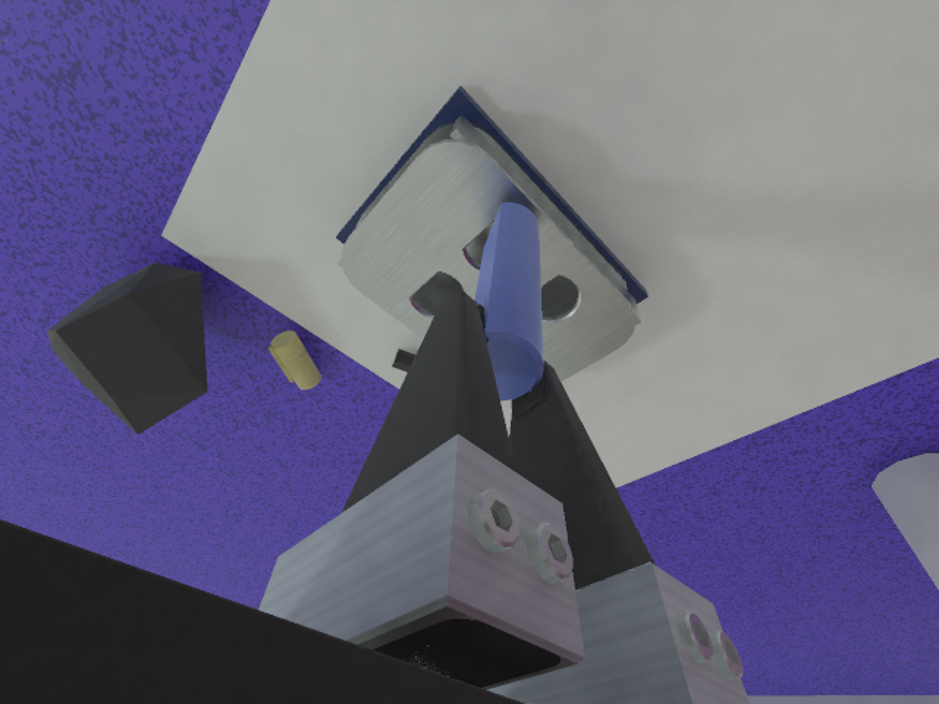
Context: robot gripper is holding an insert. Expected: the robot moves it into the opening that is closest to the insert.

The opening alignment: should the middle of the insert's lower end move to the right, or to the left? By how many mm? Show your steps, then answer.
Tip at (508, 230), opening at (493, 246)
Gap along the axis ≈ 5.1 mm
Pushed straight in, it lands at (509, 224)
Its miss has a component of 13.4 px to the right
Scale that way ≈ 2.79 px/mm
Offset = 13.4 / 2.79 = 4.8 mm
Answer: 4.8 mm left
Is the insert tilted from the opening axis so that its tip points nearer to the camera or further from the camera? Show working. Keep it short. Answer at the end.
Tip at (508, 230)
50 mm back along its center line: (501, 314)
If it were straight, that would be at (503, 320)
The difference has a component of 5.1 px nearer to the camera
At about 3.06 px/mm, that's 5.1 / 3.06 = 1.7 mm
Its rear end leans asin(1.7 / 50) = 2° that way, so its tip points further from the camera
Answer: further
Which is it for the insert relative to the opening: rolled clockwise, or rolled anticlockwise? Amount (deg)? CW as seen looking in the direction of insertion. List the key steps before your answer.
Across its tip, its midline runs from (489, 223) to (527, 237)
Matched to the opening, that would run from (494, 216) to (522, 244)
So it's rolled about 25° anticlockwise
Answer: 25° anticlockwise
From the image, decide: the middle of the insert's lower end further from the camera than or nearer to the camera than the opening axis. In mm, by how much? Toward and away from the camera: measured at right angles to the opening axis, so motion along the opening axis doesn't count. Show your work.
Tip at (508, 230), opening at (493, 246)
Gap along the axis ≈ 5.1 mm
Pushed straight in, it lands at (509, 224)
Its miss has a component of 23.1 px nearer to the camera
Scale that way ≈ 2.57 px/mm
Offset = 23.1 / 2.57 = 9.0 mm
Answer: 9.0 mm nearer
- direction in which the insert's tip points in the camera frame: [0.10, -0.65, 0.75]
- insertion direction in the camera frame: [0.09, -0.67, 0.73]
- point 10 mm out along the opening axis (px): (492, 260)
